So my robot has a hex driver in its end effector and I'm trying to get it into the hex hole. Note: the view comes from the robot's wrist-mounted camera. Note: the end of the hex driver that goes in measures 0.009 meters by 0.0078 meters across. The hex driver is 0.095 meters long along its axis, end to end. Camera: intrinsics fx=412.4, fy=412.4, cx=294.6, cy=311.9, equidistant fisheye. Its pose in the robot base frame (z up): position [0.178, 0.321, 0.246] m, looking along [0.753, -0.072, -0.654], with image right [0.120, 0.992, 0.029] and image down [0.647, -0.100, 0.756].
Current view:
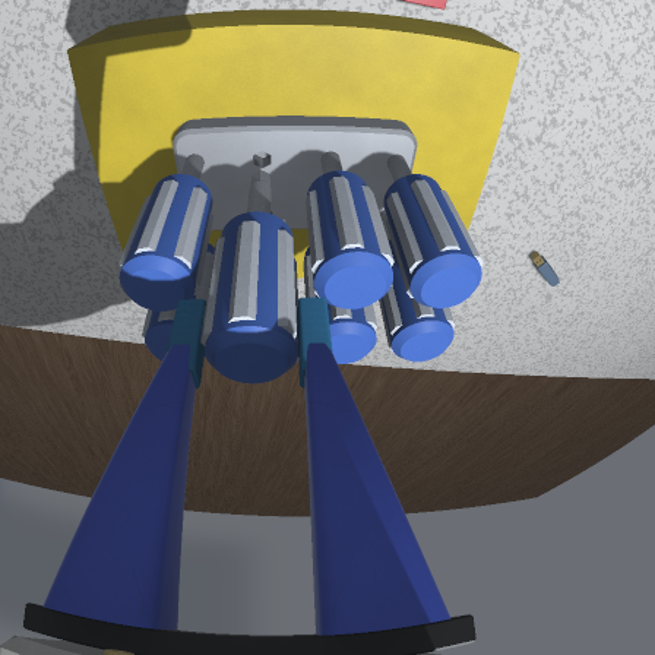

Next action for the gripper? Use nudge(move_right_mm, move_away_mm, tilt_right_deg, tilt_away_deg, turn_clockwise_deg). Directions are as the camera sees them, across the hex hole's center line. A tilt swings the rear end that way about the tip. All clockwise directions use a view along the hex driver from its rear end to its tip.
nudge(-0.1, -0.1, 0, 0, 0)

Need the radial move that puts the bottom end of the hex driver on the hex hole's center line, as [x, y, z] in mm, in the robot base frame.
[-0.1, -0.1, 0.0]

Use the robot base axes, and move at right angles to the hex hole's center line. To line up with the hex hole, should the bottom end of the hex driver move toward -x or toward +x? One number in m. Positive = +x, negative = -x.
-0.0001

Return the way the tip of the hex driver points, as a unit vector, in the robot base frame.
[0.00, 0.00, -1.00]

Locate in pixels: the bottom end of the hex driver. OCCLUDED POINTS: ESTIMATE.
[261, 178]

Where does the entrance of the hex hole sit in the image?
[262, 159]

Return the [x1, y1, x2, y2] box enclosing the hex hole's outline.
[253, 151, 271, 168]

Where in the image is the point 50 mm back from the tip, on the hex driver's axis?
[256, 252]

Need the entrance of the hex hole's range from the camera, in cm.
19.6 cm

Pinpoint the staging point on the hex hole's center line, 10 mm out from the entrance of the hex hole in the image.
[261, 170]

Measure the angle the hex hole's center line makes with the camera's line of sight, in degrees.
28°

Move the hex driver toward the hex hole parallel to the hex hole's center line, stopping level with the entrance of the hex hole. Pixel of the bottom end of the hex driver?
[262, 159]
